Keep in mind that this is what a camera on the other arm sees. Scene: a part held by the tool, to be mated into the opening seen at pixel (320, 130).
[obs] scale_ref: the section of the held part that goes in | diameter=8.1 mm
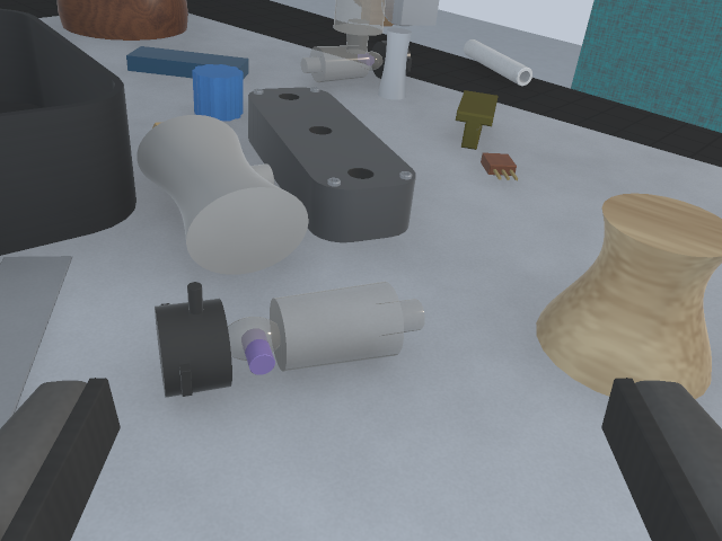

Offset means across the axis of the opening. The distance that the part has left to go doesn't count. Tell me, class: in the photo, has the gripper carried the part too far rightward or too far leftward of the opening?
It has carried it too far rightward.
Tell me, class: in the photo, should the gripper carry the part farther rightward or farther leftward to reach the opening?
It should carry it farther leftward.
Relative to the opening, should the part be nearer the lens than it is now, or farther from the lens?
Nearer
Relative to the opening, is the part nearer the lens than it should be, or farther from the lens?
Farther
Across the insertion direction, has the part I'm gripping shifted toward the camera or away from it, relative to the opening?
It has shifted away from the camera.
